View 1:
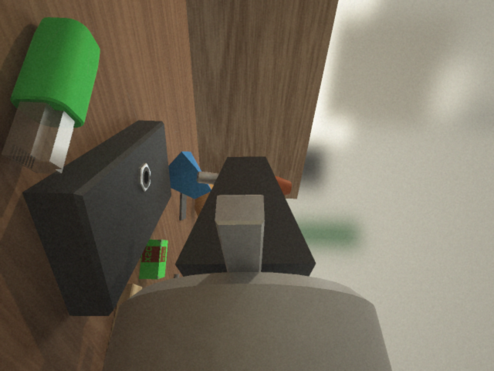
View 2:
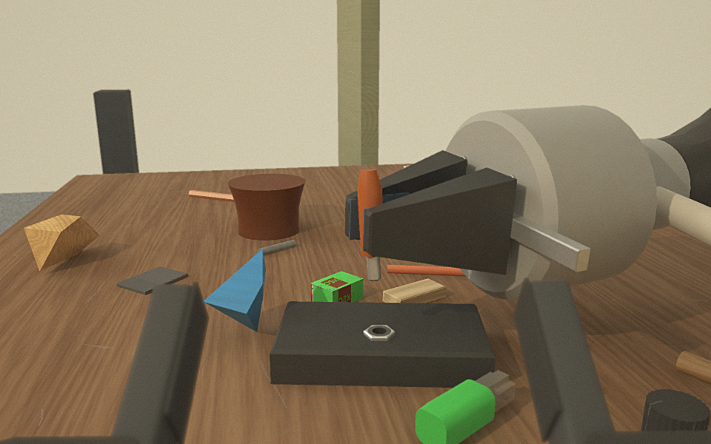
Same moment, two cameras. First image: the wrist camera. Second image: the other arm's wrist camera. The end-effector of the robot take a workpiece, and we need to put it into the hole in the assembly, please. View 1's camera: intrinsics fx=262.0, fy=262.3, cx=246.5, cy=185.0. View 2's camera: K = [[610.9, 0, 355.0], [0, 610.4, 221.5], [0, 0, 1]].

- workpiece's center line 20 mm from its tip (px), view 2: [372, 232]
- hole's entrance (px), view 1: [146, 177]
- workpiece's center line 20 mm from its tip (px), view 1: [239, 181]
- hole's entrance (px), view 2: [379, 330]

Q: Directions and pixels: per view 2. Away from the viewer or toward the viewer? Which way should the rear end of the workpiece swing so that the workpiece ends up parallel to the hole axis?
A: toward
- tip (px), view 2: [374, 280]

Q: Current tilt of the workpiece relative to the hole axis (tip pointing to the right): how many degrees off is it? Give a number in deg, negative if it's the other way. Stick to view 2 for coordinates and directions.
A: 3
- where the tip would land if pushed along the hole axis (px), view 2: [374, 330]
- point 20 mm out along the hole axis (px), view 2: [379, 286]
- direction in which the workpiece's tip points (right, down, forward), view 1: [-0.98, -0.12, -0.14]
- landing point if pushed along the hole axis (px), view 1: [147, 175]
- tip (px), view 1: [197, 176]

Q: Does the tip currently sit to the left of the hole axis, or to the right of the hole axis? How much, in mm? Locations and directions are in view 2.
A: 2 mm left

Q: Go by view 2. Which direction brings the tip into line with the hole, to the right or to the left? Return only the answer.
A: right
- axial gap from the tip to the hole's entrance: 23 mm
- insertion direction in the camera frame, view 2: [0.00, 0.96, 0.28]

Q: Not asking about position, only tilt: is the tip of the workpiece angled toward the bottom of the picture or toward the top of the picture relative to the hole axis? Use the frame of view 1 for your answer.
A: up

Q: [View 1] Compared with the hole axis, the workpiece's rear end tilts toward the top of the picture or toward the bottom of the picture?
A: down
